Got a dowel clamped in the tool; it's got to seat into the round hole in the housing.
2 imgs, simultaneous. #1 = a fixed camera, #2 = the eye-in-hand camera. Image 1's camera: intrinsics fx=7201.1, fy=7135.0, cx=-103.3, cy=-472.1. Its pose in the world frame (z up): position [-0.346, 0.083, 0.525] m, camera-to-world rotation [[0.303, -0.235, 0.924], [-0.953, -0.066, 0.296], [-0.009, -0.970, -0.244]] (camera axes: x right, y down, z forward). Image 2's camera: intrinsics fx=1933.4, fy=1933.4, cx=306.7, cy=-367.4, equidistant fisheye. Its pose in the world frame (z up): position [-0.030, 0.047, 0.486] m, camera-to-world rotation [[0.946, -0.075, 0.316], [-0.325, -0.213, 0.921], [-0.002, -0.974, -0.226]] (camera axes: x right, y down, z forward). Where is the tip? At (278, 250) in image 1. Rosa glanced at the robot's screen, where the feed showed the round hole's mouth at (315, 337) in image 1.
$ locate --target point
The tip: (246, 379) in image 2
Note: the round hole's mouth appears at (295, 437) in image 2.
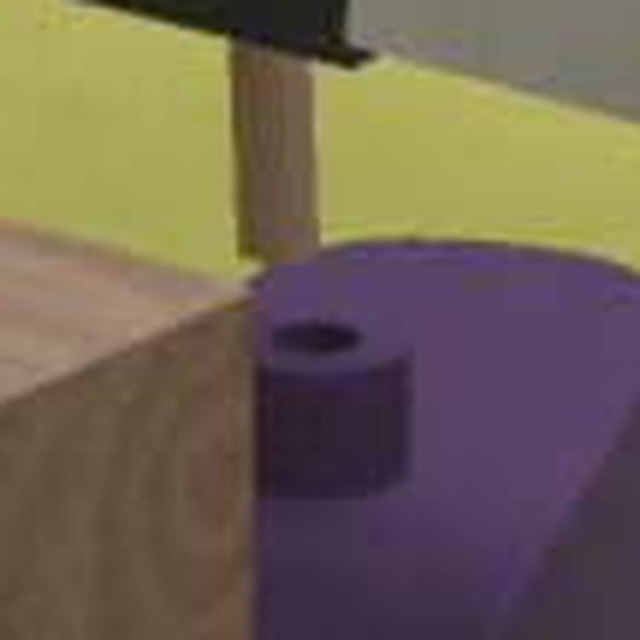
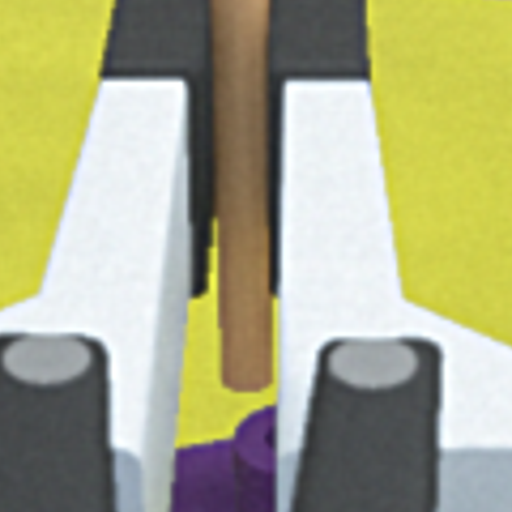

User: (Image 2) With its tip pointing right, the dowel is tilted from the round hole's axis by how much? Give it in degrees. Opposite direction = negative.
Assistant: 0

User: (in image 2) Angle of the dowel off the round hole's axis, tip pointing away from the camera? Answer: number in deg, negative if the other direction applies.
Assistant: -3

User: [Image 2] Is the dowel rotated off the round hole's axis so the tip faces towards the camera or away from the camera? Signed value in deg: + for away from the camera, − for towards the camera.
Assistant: -3

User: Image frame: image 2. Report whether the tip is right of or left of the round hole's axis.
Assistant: left

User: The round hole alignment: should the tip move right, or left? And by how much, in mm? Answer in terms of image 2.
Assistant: 4.0 mm right
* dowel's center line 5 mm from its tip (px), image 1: (274, 162)
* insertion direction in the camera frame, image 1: [0.01, 0.97, 0.24]
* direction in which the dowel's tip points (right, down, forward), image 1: [0.05, 0.98, 0.22]
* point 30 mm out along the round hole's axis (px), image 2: (293, 130)
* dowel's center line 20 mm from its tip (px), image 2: (242, 166)
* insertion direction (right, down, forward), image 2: [0.00, 0.97, 0.23]
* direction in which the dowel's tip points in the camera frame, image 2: [0.00, 0.98, 0.17]
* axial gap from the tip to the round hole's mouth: 6.3 mm
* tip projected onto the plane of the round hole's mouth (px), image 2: (248, 438)
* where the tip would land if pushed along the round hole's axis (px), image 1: (278, 359)
